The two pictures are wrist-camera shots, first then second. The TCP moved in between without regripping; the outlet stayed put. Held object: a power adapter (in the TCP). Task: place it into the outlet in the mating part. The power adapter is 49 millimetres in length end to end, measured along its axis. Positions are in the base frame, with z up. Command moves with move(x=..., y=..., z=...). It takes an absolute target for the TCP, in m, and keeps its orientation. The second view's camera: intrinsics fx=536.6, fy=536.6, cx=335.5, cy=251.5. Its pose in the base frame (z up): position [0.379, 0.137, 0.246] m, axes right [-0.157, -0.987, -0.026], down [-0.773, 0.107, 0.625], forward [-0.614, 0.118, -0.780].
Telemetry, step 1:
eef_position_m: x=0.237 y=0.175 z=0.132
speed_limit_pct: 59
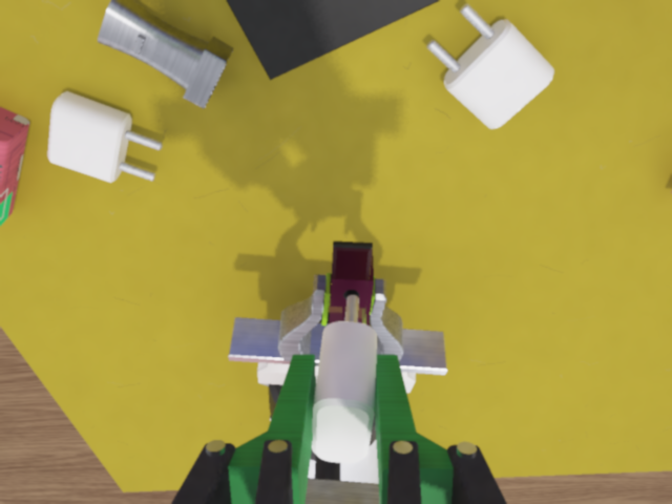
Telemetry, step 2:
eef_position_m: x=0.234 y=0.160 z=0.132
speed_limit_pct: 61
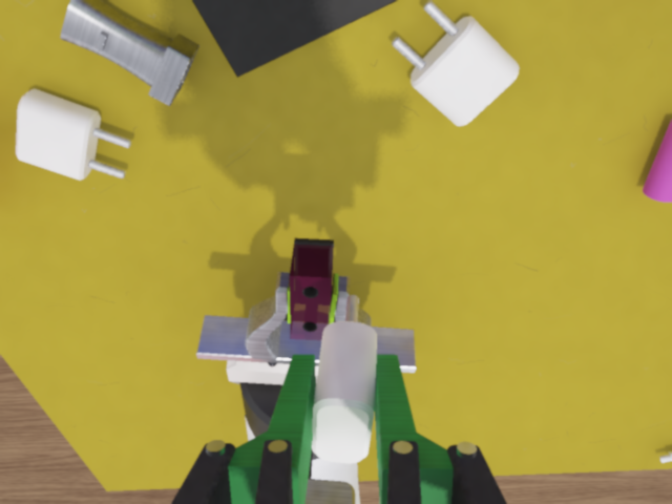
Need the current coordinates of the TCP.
x=0.234 y=0.160 z=0.132
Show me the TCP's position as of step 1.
x=0.237 y=0.175 z=0.132
